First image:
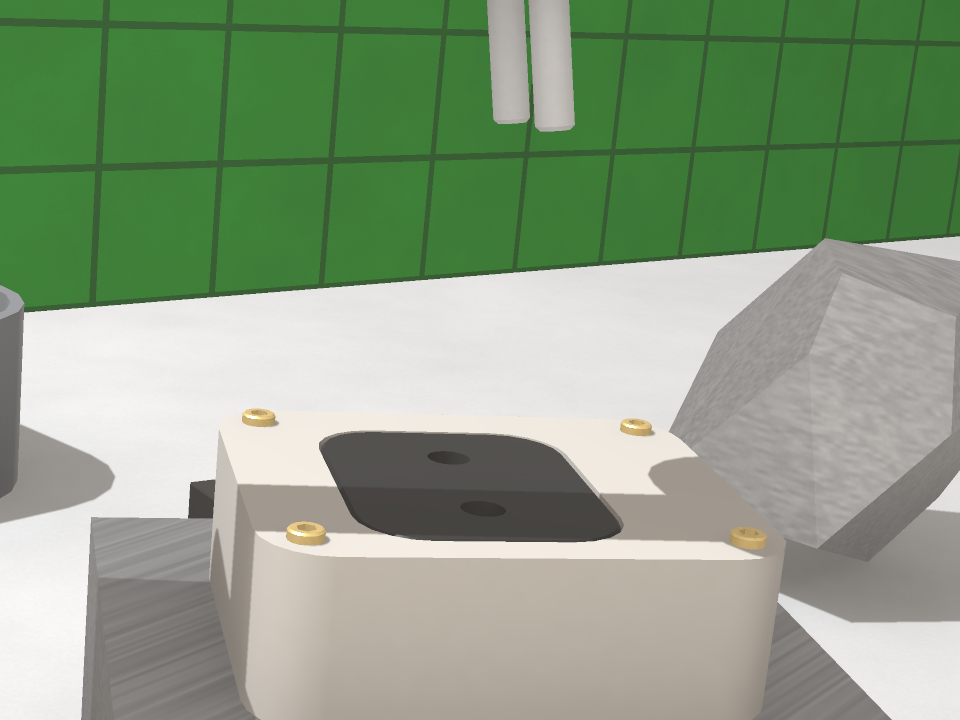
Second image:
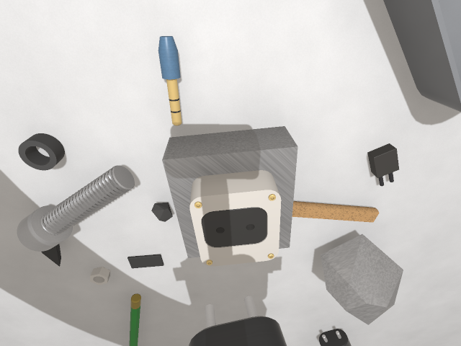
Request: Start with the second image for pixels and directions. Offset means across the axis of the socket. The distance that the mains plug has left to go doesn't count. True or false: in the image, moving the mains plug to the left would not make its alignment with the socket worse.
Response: False
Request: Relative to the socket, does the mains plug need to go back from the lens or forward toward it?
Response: Forward toward the lens, 2.0 mm.
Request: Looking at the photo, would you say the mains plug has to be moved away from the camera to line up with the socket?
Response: No
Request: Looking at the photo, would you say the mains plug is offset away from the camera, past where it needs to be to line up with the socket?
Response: Yes
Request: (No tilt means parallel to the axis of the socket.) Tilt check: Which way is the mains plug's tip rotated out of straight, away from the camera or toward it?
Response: The tip is rotated 8° away from the camera.
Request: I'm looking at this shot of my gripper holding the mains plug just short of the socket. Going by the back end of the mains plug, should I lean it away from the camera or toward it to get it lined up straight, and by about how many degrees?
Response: Away from the camera, 8°
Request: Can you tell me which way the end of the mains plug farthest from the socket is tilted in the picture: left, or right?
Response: Right
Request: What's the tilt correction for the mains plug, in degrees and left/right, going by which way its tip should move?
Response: 6° right
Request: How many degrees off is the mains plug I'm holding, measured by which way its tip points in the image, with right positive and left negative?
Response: -6°
